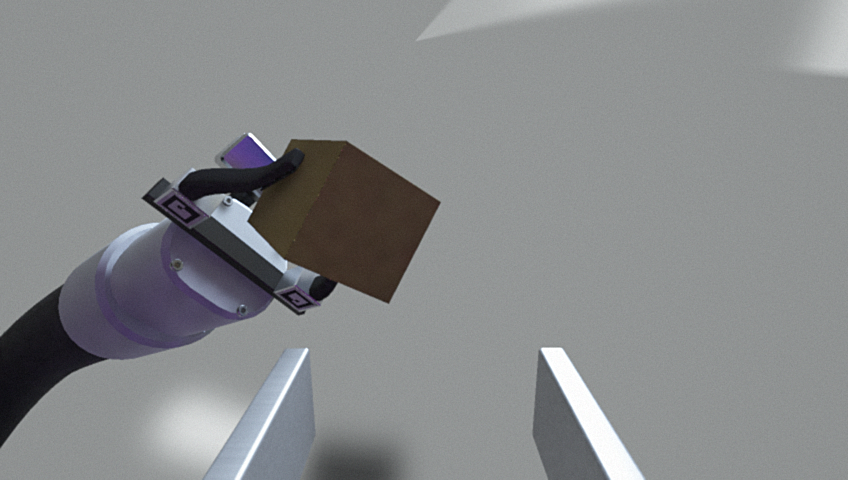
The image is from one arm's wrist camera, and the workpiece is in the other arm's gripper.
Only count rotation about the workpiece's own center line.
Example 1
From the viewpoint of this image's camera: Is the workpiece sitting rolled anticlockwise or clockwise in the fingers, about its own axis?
anticlockwise
